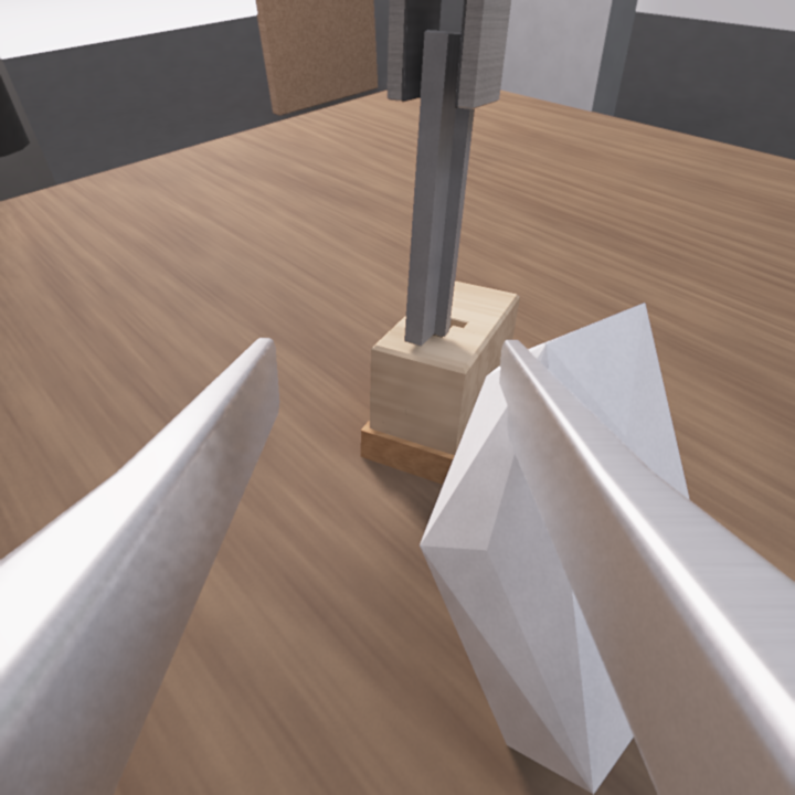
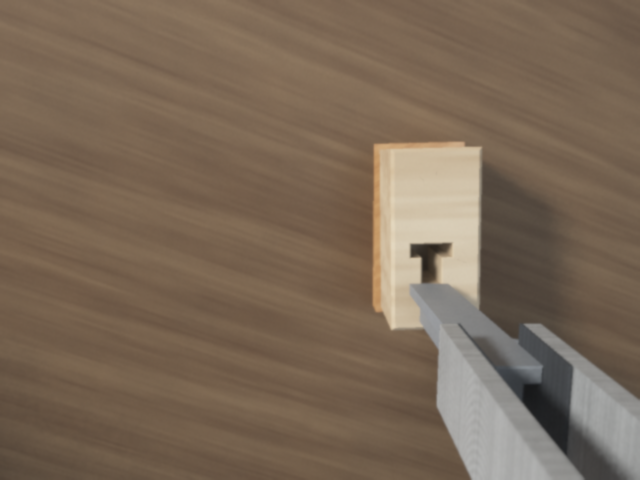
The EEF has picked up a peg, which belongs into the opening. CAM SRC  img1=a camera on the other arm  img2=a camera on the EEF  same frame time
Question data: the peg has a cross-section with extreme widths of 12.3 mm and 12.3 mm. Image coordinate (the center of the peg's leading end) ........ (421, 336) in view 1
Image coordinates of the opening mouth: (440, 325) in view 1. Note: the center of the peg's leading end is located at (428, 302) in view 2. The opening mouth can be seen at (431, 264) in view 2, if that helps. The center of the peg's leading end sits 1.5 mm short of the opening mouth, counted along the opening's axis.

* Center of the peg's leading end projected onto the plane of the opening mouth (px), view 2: (427, 301)

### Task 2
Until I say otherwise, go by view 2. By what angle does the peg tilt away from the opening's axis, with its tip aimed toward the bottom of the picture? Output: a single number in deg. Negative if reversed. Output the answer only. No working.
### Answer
+1
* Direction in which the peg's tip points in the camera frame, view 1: [-0.06, 0.84, 0.53]
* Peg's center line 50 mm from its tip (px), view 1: (437, 151)

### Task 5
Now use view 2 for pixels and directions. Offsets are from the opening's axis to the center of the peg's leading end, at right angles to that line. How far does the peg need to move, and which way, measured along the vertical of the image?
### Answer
12 mm toward the top

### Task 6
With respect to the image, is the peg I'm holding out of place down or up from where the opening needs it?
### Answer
down
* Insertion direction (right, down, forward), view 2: [-0.01, -0.15, 0.99]
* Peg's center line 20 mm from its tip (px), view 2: (442, 319)
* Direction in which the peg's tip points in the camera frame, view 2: [-0.01, -0.13, 0.99]
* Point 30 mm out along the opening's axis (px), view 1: (449, 228)
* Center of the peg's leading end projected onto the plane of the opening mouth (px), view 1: (421, 340)

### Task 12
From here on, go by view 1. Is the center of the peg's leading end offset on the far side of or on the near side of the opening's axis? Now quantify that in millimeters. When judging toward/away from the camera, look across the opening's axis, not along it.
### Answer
Near side, 11 mm

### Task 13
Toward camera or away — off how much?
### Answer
11 mm toward the camera.

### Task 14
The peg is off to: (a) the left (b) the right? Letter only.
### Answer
a

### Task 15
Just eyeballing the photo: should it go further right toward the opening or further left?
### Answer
It should go further right.
